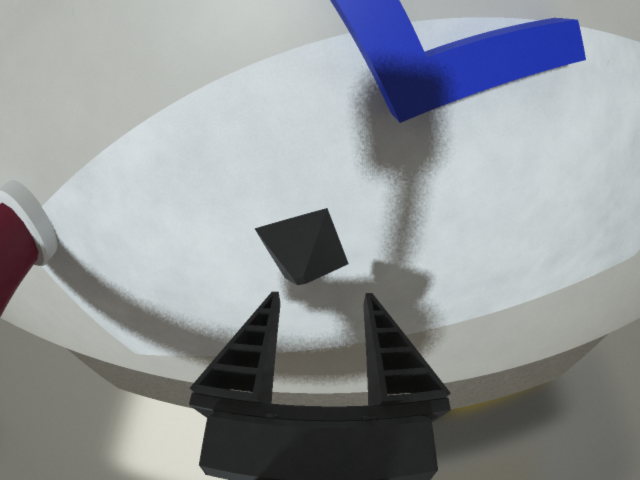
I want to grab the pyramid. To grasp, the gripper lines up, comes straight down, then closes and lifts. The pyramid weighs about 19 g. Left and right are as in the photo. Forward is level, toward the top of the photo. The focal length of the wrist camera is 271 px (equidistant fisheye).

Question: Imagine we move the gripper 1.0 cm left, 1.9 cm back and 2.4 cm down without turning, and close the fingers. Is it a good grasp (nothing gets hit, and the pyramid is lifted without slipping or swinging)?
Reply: No.

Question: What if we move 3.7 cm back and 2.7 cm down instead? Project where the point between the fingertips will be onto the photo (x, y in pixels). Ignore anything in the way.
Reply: [322, 300]

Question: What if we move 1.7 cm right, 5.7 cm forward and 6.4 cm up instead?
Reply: [401, 374]

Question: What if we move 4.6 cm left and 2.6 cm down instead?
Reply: [244, 261]
